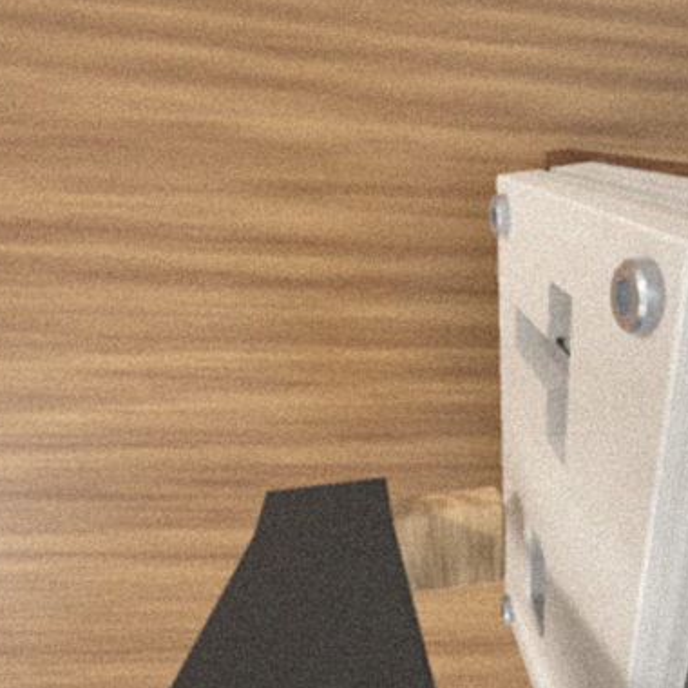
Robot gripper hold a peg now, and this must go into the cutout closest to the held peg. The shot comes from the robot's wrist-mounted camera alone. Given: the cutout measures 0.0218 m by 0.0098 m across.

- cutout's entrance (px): (535, 580)
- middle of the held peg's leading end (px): (502, 533)
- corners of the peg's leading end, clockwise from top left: (499, 491), (505, 505), (506, 574), (499, 559)
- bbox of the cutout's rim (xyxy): [527, 519, 544, 640]
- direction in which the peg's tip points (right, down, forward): [0.99, -0.12, 0.01]
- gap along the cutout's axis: 4 mm
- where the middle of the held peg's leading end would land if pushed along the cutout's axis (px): (524, 530)
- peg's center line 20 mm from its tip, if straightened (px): (402, 547)
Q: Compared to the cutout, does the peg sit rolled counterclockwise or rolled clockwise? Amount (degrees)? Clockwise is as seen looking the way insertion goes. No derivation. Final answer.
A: counterclockwise, 2°
